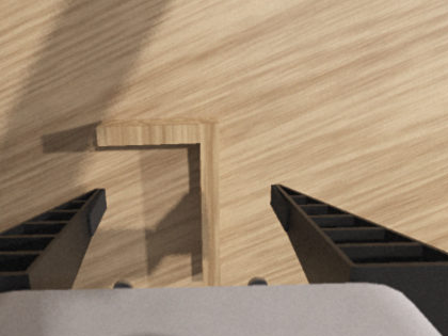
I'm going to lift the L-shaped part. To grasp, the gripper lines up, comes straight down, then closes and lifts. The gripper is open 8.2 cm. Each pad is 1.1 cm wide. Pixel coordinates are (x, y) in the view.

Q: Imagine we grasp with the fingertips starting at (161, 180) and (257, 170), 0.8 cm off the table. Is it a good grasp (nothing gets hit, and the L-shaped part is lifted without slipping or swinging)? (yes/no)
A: yes
